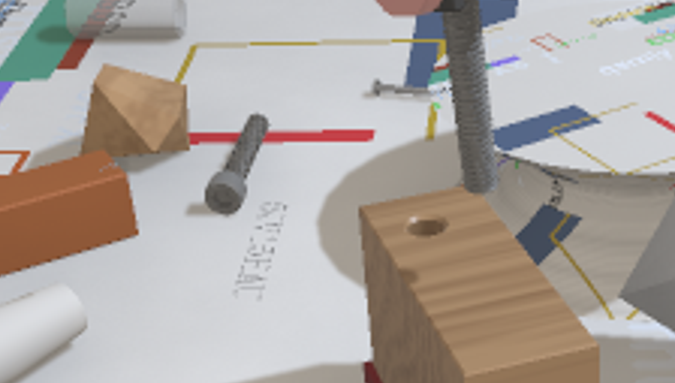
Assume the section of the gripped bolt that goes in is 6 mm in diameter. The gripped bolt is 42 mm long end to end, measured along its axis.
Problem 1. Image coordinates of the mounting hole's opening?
(425, 225)

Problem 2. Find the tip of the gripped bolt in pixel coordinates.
(481, 185)

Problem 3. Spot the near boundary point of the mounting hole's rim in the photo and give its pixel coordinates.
(426, 234)

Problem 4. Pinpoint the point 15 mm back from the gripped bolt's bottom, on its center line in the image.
(471, 105)

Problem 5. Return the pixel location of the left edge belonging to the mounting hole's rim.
(407, 226)

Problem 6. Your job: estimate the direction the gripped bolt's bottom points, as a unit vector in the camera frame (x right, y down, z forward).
[0.10, 0.74, 0.66]

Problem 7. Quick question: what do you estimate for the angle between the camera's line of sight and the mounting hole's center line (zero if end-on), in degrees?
61.1

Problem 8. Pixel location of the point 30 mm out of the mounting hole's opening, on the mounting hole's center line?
(415, 68)

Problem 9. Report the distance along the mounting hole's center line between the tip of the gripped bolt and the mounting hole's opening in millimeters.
17 mm

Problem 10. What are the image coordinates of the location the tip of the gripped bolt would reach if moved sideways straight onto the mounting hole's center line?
(420, 140)

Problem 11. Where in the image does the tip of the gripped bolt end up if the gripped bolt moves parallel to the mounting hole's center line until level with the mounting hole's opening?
(484, 273)

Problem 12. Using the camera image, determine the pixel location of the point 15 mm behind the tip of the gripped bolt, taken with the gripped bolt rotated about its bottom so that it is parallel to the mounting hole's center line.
(478, 100)

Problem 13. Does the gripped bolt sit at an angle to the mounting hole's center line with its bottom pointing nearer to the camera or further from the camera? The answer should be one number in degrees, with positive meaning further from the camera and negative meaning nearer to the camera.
5.6

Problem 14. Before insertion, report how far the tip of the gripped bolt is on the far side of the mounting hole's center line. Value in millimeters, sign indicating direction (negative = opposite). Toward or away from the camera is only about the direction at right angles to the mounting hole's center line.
-18

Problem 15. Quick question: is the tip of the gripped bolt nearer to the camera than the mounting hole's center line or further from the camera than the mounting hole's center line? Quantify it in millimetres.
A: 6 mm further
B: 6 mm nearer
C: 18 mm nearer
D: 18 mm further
C

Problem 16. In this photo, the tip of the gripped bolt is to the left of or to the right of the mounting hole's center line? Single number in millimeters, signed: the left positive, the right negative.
-10

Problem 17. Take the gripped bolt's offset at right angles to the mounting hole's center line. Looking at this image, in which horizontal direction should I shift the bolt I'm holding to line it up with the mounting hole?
To the left.

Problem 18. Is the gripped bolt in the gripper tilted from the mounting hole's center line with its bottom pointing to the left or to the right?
Right

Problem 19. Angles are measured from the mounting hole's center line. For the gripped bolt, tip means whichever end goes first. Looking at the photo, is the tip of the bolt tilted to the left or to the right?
To the right.
